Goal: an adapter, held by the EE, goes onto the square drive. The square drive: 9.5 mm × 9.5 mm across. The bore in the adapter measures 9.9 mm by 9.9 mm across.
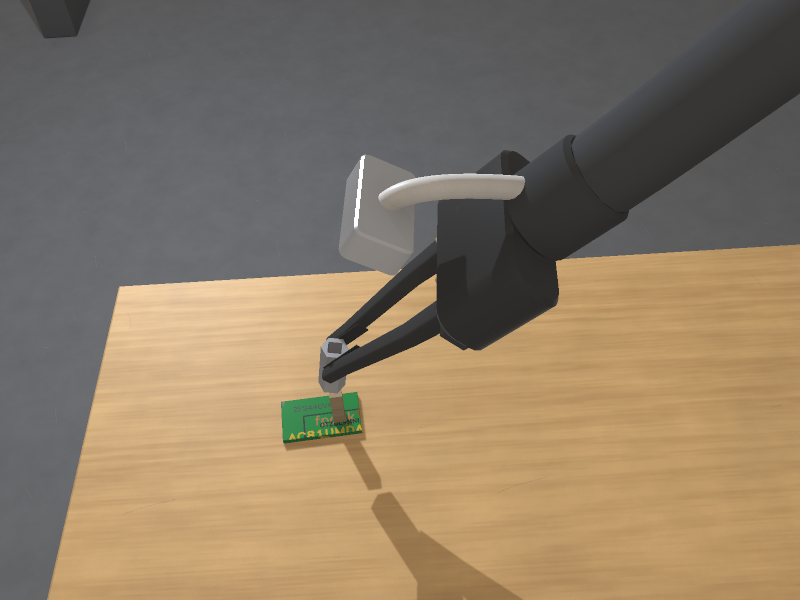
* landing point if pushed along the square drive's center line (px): (333, 392)

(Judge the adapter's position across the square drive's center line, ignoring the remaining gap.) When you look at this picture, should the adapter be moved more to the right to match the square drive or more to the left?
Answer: right

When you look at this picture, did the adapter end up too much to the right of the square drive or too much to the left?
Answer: left
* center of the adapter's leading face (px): (331, 383)
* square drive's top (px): (335, 392)

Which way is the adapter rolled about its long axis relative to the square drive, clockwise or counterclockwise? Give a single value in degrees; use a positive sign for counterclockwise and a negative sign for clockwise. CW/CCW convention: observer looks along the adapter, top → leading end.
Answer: -9.8

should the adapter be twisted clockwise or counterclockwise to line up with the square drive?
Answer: counterclockwise
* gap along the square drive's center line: 11.0 mm
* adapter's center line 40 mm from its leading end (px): (334, 349)

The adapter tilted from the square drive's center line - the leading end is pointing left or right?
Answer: left

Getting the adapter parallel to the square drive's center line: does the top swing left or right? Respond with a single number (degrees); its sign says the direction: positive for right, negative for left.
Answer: -8.6
